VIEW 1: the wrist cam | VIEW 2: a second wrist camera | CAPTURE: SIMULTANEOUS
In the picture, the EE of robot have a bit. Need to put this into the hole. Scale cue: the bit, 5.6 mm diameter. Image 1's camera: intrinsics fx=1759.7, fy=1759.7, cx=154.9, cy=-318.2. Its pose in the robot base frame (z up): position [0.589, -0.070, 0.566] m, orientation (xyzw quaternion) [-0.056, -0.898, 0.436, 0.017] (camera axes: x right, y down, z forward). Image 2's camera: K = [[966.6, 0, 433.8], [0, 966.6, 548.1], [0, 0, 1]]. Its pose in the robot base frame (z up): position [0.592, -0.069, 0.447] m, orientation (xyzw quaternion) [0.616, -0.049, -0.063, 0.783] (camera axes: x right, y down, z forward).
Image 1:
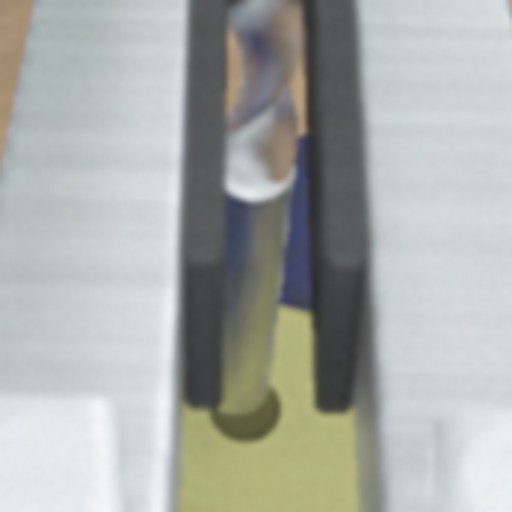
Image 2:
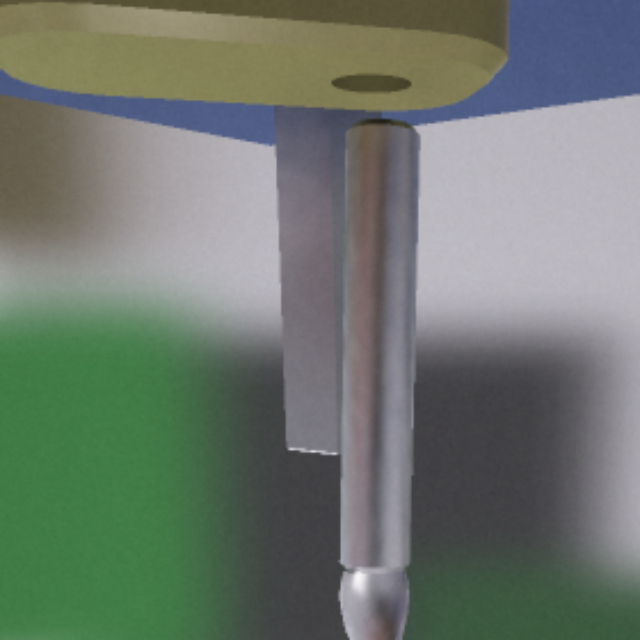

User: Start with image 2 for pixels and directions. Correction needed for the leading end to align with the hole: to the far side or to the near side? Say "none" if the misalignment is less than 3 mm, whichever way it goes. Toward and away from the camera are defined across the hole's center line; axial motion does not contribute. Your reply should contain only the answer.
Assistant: none
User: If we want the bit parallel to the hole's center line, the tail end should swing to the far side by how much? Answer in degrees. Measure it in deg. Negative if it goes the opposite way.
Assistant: 5
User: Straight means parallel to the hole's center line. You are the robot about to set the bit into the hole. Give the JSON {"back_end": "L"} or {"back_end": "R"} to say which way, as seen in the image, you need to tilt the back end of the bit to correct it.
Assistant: {"back_end": "R"}
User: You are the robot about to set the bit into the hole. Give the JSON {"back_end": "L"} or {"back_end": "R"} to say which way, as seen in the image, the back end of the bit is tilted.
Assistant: {"back_end": "L"}
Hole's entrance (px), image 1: x=244, y=407
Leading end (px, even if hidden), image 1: x=235, y=383
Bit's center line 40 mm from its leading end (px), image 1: x=258, y=104
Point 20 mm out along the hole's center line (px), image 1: x=248, y=265
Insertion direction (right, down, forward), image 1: [0.02, 0.78, 0.62]
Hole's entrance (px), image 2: x=371, y=83
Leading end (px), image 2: x=383, y=127
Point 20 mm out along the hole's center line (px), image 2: x=375, y=359
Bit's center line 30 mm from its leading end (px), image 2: x=375, y=524
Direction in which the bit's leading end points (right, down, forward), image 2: [0.03, -0.99, -0.15]
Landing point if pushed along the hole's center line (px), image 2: x=382, y=85
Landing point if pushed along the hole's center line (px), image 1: x=235, y=402
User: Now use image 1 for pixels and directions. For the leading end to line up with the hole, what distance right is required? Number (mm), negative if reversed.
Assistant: 1
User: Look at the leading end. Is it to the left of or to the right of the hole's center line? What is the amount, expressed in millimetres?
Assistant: Left, 1 mm
